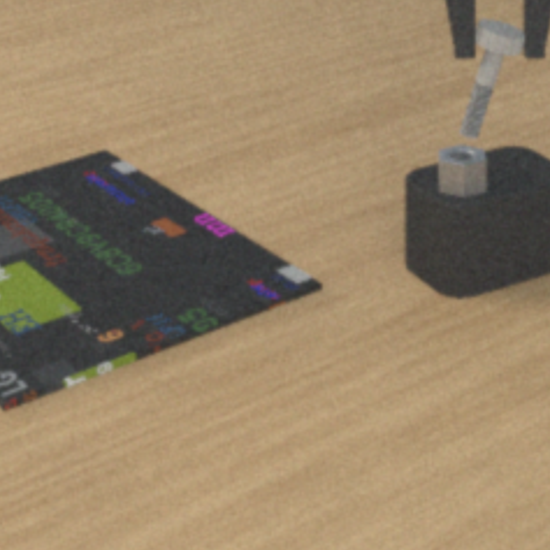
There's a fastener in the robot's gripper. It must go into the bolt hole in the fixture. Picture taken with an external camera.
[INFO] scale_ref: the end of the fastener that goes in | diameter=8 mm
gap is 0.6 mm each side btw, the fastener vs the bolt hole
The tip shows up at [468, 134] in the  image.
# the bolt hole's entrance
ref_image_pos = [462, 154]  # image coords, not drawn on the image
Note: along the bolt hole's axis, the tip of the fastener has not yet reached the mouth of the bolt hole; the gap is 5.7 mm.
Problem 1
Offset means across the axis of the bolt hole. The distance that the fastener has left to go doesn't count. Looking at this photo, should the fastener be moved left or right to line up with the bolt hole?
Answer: It should be moved left.
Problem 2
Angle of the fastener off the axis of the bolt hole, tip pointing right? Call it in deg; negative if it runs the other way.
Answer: -16
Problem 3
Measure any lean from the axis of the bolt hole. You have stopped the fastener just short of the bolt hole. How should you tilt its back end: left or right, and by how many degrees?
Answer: Left, 16°
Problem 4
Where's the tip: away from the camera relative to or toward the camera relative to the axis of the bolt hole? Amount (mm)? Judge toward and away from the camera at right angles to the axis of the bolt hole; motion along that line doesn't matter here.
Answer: Can't tell exactly from this view: probably between 3 mm away and 13 mm away. A closer look or another angle would help.
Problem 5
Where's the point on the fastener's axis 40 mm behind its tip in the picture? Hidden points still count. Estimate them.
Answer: [497, 43]
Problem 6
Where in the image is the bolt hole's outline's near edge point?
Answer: [462, 158]
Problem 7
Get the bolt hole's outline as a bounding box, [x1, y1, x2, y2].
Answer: [450, 149, 473, 158]
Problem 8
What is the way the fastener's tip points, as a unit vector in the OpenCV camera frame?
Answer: [-0.24, 0.92, 0.32]
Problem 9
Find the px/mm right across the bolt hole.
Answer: 2.5
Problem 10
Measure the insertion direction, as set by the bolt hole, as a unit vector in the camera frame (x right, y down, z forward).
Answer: [0.04, 0.95, 0.30]
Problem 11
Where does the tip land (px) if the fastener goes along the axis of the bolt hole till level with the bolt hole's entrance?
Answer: [468, 148]
